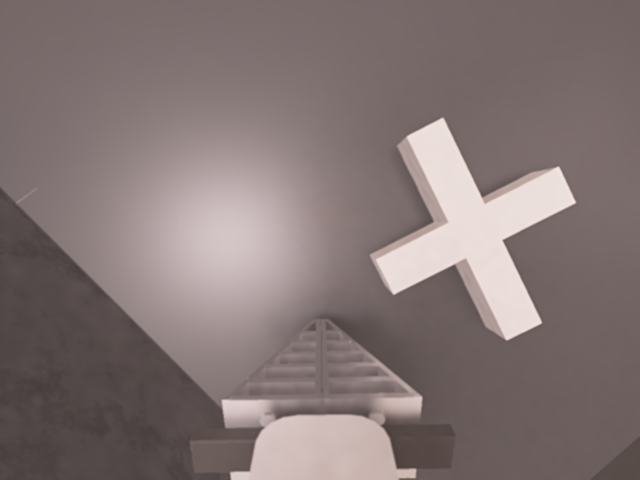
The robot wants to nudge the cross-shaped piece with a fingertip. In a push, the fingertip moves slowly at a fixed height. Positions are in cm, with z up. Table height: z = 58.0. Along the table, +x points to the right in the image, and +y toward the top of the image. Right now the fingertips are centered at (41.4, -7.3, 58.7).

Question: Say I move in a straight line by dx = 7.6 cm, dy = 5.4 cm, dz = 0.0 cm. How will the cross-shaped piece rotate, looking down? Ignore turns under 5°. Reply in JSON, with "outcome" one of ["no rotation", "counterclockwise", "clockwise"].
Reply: {"outcome": "no rotation"}

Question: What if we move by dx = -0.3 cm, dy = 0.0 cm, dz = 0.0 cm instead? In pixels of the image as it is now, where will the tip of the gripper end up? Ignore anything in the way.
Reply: (315, 330)
